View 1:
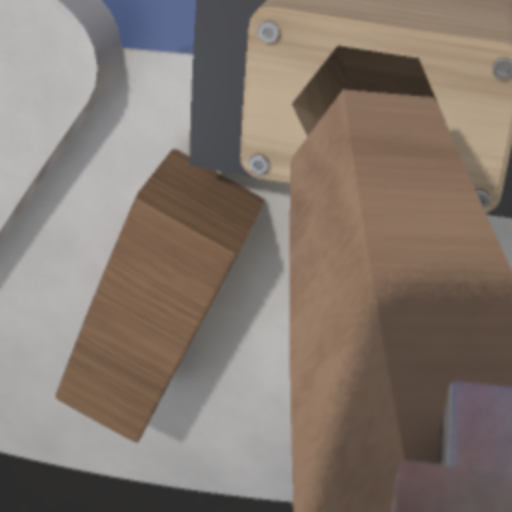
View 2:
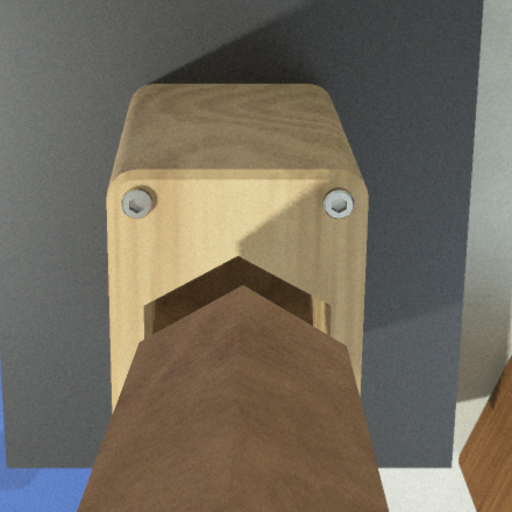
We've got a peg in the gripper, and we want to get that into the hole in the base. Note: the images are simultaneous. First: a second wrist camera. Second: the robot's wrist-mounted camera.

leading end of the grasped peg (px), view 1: [379, 165]
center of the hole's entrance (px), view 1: [369, 116]
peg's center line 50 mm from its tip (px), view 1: [409, 298]
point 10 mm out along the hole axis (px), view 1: [364, 133]
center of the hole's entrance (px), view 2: [237, 354]
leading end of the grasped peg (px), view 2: [242, 402]
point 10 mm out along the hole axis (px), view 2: [238, 383]
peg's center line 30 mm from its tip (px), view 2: [238, 484]
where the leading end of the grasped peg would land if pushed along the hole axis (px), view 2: [238, 329]
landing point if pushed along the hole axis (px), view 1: [390, 120]
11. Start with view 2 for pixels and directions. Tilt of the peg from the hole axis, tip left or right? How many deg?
right, 2 degrees
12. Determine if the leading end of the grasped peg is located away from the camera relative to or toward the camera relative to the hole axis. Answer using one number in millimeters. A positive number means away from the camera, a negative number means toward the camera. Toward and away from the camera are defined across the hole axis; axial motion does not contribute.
-5
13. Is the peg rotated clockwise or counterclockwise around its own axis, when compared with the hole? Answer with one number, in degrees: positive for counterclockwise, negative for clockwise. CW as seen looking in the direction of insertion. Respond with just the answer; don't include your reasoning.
0
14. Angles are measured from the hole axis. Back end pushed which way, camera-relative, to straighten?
Away from the camera.
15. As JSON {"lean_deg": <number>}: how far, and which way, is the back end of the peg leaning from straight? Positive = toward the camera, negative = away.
{"lean_deg": 11}
